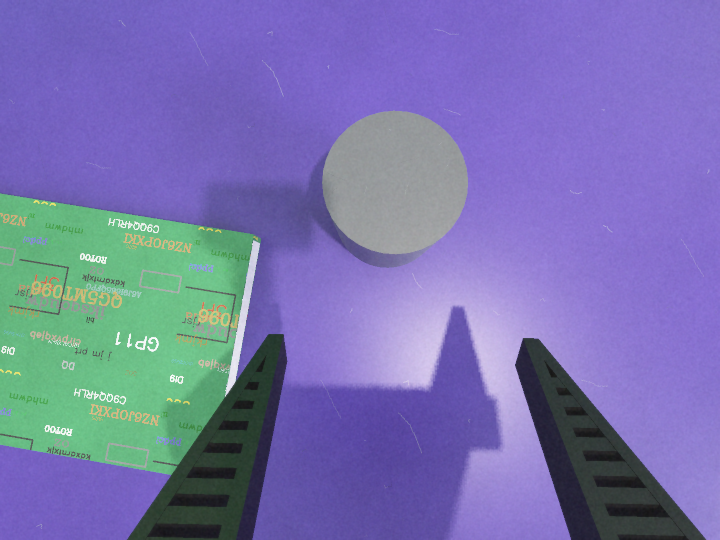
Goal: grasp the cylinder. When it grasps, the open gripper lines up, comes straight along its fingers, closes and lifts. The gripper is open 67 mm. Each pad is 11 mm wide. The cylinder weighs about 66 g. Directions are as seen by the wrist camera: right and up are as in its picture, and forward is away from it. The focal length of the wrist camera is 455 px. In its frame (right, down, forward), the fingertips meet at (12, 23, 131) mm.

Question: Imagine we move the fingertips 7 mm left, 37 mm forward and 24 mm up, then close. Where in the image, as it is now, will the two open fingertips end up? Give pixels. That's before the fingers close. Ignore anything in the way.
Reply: (282, 265) and (464, 268)

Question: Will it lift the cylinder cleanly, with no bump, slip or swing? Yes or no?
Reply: No

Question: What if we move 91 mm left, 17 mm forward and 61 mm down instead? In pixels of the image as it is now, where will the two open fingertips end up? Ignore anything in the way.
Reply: (14, 524) and (218, 529)

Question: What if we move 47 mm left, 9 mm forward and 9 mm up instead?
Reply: (137, 315) and (354, 318)
